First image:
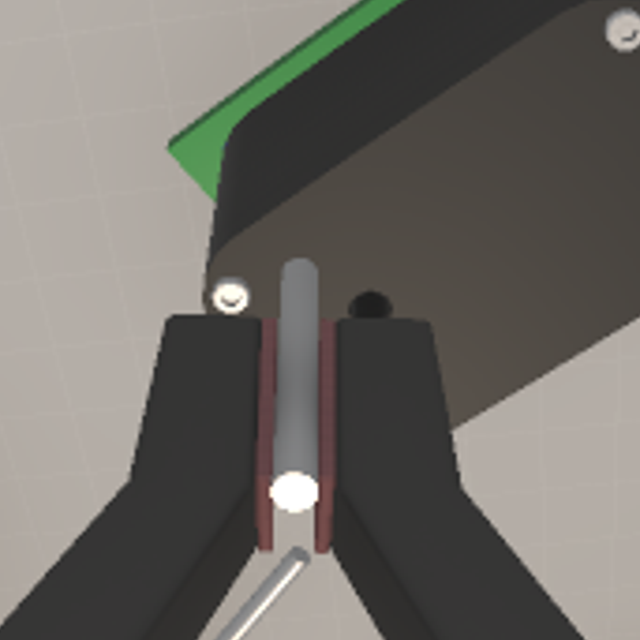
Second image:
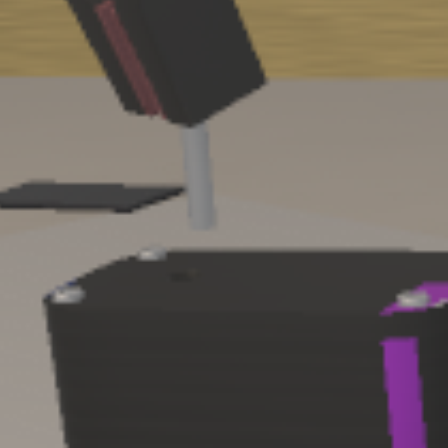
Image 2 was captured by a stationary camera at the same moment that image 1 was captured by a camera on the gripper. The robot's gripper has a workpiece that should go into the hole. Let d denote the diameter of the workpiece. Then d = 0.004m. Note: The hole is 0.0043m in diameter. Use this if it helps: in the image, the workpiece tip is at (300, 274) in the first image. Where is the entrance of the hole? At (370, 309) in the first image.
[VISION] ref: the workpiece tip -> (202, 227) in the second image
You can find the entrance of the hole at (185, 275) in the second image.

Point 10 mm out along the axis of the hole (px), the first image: (373, 356)
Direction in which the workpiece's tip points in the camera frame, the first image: [0.02, -0.52, 0.85]
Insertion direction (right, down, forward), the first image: [0.02, -0.55, 0.83]
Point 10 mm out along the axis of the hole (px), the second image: (177, 209)
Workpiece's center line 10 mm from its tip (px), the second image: (197, 161)
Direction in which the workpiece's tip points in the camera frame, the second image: [0.03, 0.93, 0.37]
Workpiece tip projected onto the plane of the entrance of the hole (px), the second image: (206, 258)
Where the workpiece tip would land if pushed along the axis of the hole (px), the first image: (300, 253)
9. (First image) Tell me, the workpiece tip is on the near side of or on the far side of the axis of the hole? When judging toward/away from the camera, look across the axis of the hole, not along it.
Near side
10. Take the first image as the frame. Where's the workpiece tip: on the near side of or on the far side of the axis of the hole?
Near side
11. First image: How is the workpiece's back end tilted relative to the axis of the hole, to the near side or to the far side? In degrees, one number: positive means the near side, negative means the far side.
+2.3
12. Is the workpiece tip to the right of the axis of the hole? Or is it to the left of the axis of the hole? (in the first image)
Left
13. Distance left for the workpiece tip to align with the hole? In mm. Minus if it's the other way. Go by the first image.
-8.0
